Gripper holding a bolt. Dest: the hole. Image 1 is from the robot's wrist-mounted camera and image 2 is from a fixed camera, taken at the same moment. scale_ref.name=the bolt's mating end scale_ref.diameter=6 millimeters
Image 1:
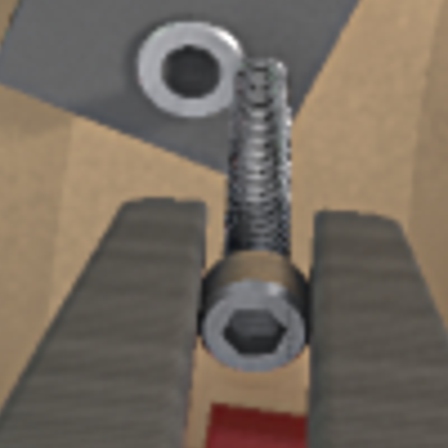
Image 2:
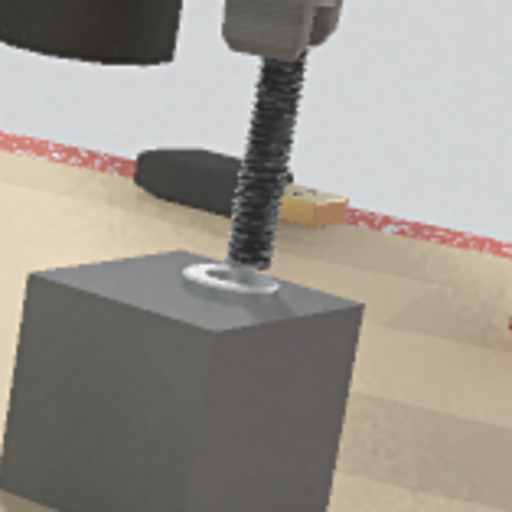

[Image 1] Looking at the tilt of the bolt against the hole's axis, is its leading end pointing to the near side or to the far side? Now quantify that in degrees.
0 degrees
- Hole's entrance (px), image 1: [191, 72]
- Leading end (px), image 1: [261, 80]
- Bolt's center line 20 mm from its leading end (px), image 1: [258, 202]
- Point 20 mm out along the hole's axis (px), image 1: [173, 192]
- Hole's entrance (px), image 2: [231, 276]
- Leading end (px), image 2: [247, 264]
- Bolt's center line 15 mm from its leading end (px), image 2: [269, 142]
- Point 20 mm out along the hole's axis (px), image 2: [259, 111]
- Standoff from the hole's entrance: 0.2 mm
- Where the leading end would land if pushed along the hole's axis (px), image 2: [247, 266]
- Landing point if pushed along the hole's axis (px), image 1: [261, 79]
